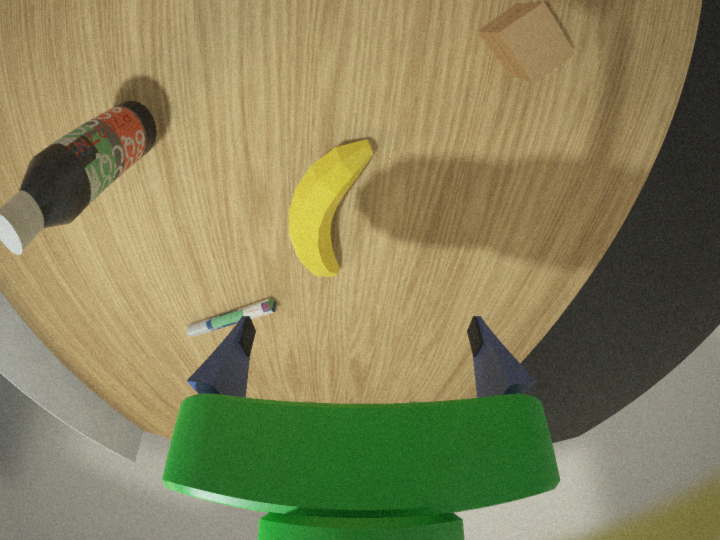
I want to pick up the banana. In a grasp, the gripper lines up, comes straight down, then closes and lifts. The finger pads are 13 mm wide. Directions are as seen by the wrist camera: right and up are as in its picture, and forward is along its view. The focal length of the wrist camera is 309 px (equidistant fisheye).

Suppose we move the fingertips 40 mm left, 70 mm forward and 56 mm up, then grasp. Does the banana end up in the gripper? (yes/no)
no

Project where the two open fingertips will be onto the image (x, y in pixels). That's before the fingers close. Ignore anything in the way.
(235, 231) and (381, 229)

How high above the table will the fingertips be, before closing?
35 mm

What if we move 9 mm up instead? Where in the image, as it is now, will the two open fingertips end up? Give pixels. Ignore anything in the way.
(252, 305) and (470, 305)

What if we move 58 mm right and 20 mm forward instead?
(369, 318) and (543, 313)

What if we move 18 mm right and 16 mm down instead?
(288, 355) and (498, 351)

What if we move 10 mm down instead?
(254, 343) and (468, 343)
